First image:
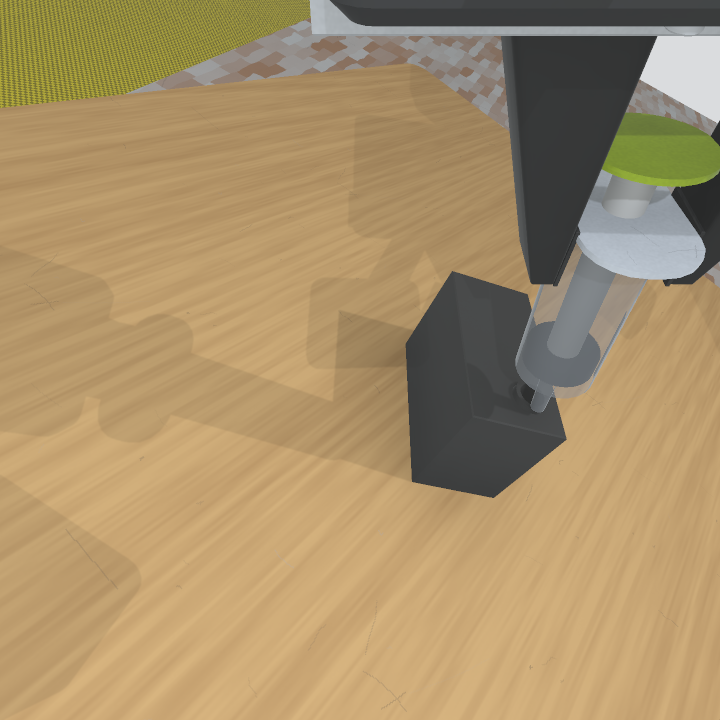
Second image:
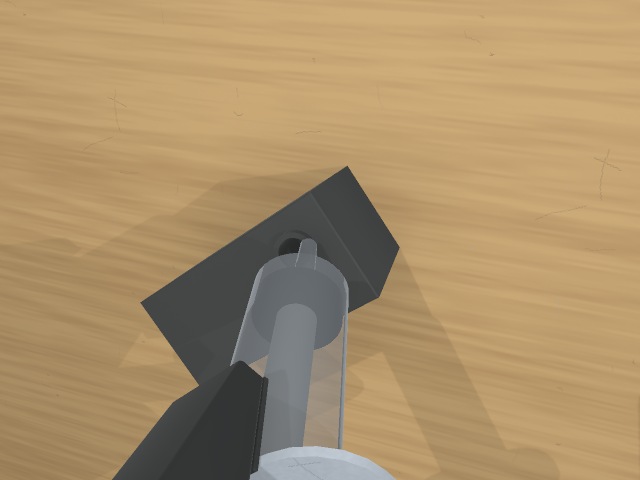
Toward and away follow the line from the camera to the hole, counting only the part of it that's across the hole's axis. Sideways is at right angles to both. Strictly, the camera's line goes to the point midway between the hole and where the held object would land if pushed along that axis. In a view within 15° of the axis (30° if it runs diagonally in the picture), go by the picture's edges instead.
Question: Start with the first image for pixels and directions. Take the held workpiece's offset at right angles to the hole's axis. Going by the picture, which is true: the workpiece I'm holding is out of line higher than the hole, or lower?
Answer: lower
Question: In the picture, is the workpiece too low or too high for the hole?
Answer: It's too low in the picture.
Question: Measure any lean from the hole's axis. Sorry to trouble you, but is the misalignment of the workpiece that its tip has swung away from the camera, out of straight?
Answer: Yes
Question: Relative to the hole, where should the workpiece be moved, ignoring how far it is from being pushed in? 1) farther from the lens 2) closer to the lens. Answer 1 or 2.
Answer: 1
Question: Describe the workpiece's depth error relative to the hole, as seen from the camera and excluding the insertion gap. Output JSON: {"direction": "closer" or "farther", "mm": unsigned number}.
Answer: {"direction": "closer", "mm": 4}
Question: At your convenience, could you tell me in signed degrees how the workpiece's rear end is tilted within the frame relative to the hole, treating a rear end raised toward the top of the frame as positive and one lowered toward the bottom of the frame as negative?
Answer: +15°
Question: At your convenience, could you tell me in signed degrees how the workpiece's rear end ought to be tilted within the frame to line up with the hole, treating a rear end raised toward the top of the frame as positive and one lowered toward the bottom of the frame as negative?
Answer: -15°
